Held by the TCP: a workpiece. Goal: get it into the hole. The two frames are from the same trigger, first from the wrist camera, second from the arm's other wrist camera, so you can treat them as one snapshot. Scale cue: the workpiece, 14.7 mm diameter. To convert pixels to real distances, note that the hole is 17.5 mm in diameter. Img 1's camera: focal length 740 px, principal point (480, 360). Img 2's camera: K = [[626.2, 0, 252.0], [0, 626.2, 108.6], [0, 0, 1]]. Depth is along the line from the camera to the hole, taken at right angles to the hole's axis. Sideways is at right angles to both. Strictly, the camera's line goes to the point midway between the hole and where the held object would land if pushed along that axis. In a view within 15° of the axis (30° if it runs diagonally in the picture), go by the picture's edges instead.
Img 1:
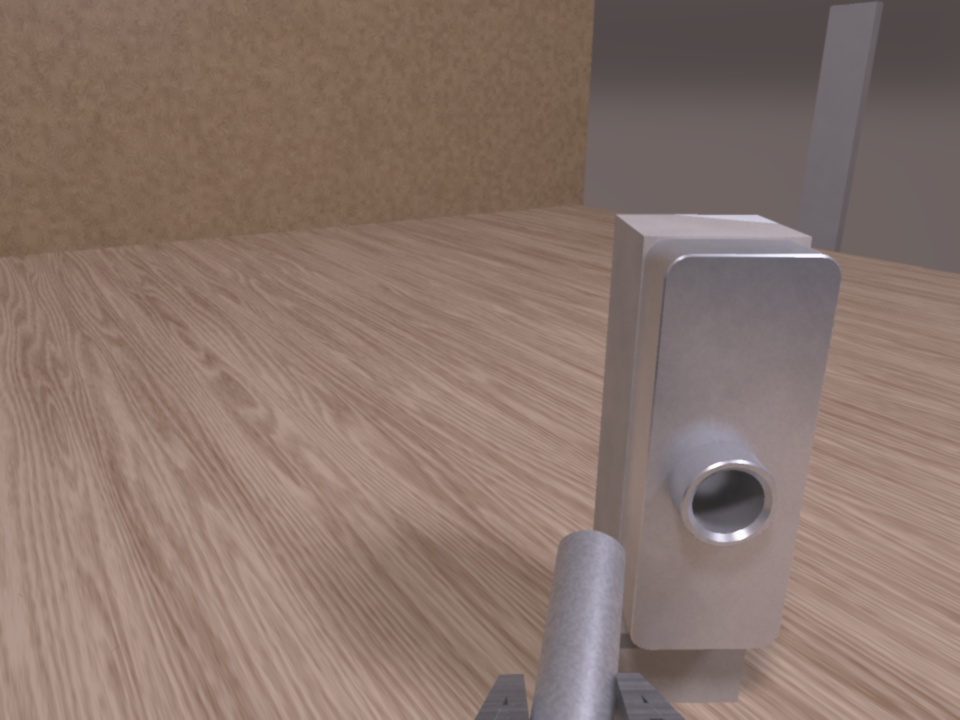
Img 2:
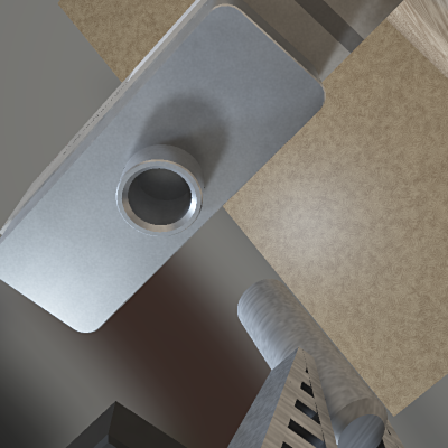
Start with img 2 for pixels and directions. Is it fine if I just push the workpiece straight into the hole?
No. Swing the workpiece's rear end 21 degrees to the left and 5 degrees further from the camera, pivoting on its tip. Move the workpiece 28.9 mm to the left and 20.2 mm nearer to the camera. Then guide it straight in.
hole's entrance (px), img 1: (730, 505)
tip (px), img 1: (592, 546)
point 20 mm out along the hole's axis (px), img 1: (762, 554)
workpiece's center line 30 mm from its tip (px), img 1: (577, 670)
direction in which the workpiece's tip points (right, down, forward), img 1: [0.21, -0.57, 0.79]
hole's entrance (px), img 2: (159, 199)
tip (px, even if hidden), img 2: (260, 300)
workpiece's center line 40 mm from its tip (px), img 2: (336, 404)
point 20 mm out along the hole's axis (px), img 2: (149, 238)
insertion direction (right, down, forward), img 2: [-0.03, -0.34, 0.94]
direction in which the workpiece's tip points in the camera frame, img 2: [-0.38, -0.27, 0.88]
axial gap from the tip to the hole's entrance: 14.0 mm
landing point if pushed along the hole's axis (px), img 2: (258, 269)
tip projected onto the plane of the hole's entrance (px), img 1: (582, 512)
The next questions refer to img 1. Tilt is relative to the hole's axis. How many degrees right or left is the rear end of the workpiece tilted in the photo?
19° left.
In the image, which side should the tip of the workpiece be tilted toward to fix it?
Left
